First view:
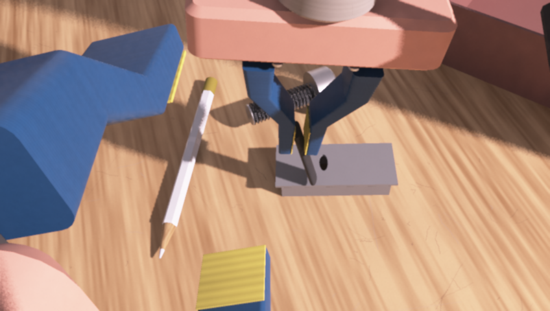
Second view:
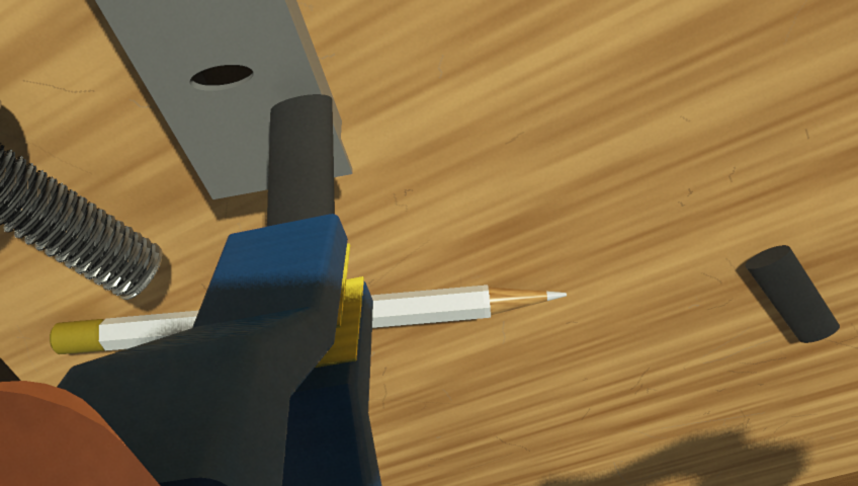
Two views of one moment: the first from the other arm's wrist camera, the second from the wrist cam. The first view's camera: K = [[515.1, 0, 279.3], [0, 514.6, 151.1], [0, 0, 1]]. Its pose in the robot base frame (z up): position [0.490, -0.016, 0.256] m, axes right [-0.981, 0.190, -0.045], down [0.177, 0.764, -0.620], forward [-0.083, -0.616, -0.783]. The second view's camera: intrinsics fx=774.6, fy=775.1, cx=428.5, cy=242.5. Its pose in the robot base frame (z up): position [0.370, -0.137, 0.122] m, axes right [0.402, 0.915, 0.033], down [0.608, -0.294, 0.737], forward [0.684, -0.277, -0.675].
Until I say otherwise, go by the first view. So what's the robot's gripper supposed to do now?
Swing the grasped piece's tail end 11° right, pivoting on its tip. Move the grasped piece 6.5 mm right and 14.3 mm to the far side. Then guide it straight in.
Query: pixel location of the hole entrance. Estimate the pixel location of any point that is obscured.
(323, 162)
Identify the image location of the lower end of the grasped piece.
(312, 177)
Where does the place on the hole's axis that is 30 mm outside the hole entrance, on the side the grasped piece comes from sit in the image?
(324, 131)
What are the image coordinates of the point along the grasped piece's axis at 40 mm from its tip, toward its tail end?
(298, 136)
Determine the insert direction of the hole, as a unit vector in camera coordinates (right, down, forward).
[0.05, 0.62, 0.78]
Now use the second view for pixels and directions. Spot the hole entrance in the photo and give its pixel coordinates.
(221, 77)
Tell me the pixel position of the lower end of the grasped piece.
(301, 105)
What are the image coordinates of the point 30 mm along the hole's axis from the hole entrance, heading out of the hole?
(194, 184)
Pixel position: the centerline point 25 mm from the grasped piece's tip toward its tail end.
(300, 212)
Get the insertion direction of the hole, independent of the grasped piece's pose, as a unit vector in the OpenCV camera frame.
[-0.03, -0.74, 0.67]
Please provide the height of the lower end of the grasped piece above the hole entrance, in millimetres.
3.6 mm
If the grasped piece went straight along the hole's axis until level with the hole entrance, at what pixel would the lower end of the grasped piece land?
(302, 93)
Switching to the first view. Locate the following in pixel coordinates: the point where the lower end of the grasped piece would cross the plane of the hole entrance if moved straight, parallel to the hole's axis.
(312, 180)
